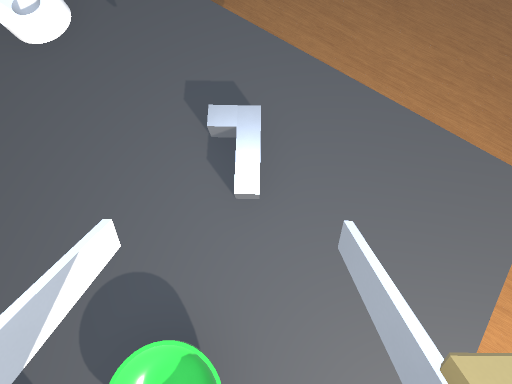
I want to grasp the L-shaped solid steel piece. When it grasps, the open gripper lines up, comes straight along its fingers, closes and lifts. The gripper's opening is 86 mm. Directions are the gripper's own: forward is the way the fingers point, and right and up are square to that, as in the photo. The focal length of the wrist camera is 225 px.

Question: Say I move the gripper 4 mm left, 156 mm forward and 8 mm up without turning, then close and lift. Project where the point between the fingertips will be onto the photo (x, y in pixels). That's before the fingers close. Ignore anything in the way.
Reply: (241, 127)

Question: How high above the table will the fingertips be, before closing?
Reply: 19 mm

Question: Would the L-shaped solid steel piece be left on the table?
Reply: No

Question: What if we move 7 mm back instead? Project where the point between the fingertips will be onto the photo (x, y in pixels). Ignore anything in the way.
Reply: (226, 244)

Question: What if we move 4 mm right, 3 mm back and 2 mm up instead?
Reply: (238, 233)

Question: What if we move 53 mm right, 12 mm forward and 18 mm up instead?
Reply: (362, 177)

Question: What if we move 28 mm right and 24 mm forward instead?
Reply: (292, 202)

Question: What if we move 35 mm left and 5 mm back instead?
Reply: (130, 241)

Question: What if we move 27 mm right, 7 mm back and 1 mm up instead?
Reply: (302, 241)

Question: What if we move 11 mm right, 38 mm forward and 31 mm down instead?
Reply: (256, 234)

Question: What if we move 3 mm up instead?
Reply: (228, 226)
